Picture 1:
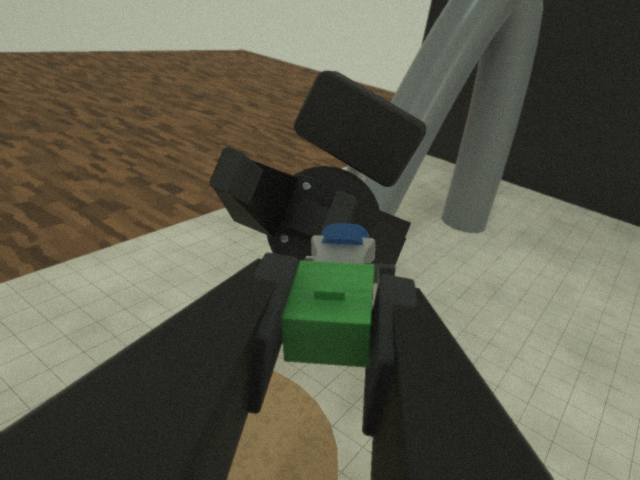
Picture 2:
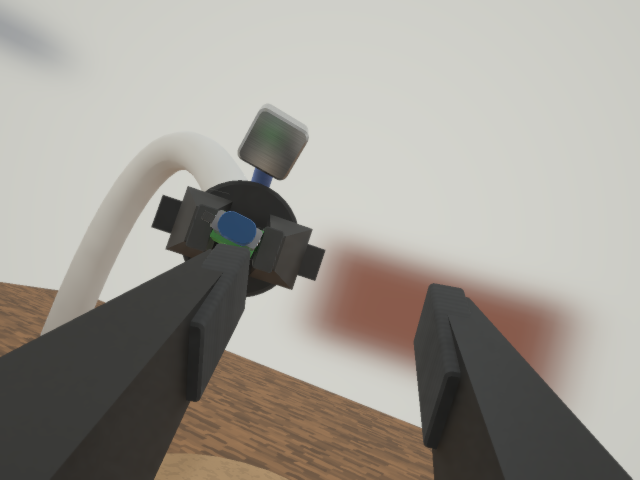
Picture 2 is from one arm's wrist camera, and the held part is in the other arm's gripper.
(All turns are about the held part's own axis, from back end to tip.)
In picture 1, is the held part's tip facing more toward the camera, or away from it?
away

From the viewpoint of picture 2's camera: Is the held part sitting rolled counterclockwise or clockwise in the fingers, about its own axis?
clockwise
